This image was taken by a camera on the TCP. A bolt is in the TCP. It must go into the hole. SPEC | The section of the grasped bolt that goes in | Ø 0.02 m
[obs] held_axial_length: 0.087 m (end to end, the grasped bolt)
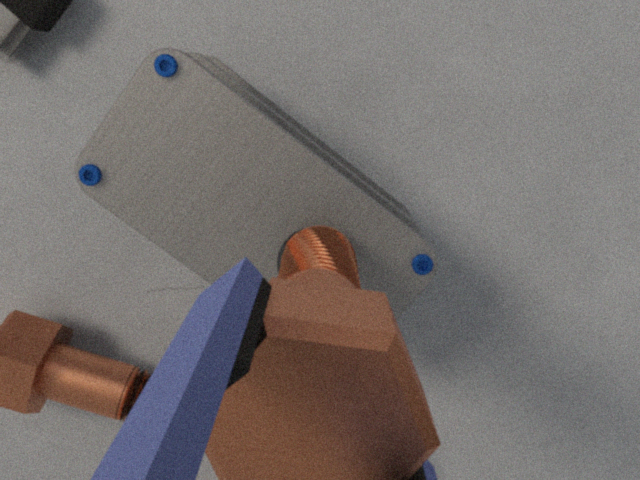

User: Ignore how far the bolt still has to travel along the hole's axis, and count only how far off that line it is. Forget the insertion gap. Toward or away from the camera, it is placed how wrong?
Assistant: Too much toward the camera

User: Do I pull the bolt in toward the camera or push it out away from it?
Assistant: Push it out away from the camera, 2.3 mm.

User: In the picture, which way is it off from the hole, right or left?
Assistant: right

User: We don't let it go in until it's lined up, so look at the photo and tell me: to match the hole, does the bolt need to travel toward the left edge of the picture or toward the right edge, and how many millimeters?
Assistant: Toward the left edge, 1.1 mm
